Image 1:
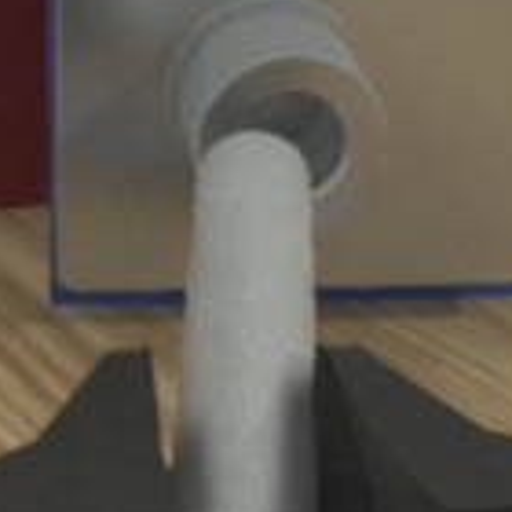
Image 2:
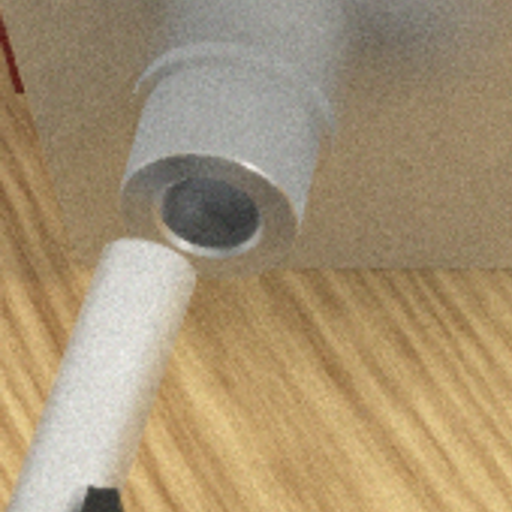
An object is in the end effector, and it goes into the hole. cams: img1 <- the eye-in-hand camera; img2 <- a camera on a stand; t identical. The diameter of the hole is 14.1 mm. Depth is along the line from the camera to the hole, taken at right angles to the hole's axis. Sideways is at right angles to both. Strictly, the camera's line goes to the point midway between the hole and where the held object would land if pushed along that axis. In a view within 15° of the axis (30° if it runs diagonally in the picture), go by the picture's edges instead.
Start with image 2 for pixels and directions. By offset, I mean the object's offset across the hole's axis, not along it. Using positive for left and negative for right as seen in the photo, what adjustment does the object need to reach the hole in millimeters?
-6 mm
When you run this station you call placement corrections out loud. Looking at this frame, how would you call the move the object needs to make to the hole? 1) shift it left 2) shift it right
2
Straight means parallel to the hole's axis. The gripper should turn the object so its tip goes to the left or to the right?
So the tip goes to the left.
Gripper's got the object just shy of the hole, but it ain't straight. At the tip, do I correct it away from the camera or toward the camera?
Away
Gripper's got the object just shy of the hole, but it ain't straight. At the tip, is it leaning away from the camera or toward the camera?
Toward
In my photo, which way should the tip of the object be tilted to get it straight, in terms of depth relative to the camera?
Away from the camera
